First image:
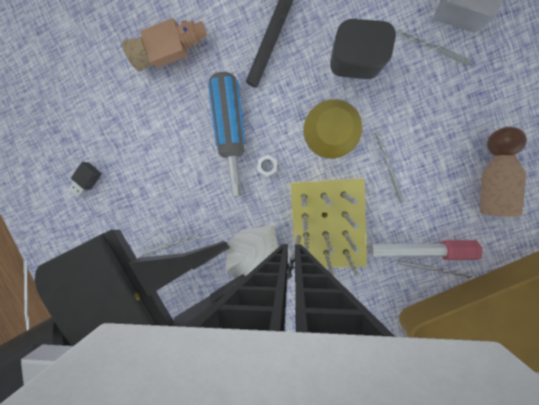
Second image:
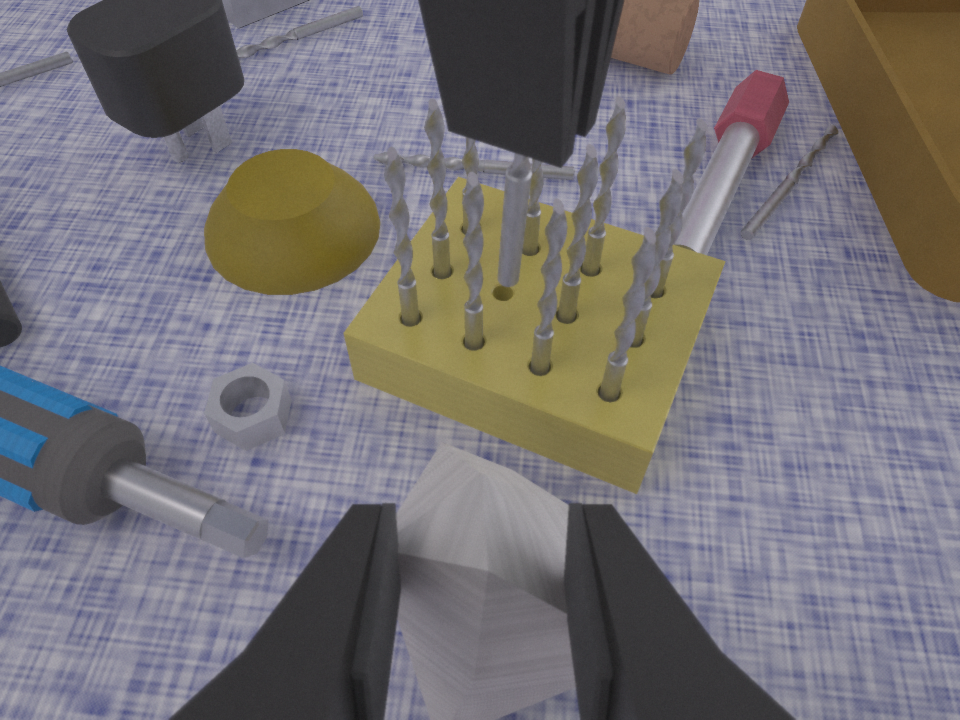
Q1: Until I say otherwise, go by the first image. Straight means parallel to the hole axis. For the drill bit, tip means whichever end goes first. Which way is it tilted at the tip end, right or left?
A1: right
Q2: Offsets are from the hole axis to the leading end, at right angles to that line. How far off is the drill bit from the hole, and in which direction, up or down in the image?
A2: 11 mm down
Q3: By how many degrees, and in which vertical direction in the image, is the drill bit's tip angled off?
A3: 4° up
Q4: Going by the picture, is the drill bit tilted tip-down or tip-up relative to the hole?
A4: tip-up
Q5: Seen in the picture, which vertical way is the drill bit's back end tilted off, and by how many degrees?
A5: Down, 4°
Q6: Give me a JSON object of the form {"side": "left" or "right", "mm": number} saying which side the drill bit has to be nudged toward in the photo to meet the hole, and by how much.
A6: {"side": "right", "mm": 20}
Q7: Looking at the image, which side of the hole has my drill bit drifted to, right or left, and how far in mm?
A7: Left, 20 mm
